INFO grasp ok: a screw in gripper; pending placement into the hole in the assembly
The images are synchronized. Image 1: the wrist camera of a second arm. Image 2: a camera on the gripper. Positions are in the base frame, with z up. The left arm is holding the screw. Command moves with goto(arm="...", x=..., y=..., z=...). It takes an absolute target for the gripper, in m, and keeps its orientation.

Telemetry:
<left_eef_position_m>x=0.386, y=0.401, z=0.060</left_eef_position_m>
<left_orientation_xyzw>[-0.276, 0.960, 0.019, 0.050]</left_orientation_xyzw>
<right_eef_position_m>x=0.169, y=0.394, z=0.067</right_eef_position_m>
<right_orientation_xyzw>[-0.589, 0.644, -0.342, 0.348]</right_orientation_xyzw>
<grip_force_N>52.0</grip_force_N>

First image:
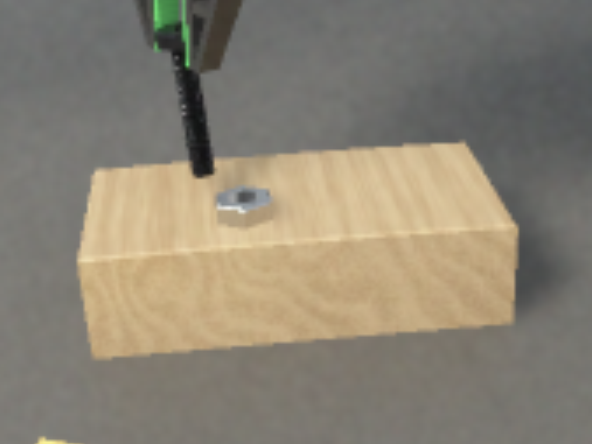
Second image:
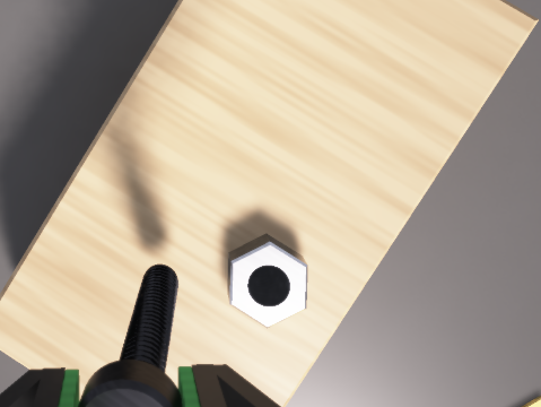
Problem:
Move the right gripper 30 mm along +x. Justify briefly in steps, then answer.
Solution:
Now at x=0.169, y=0.394, z=0.067
Move by x=0.030, y=0.000, z=0.000
x: 0.169 + 0.030 = 0.199
y: 0.394 + 0.000 = 0.394
z: 0.067 + 0.000 = 0.067
Final answer: goto(arm="right", x=0.199, y=0.394, z=0.067)
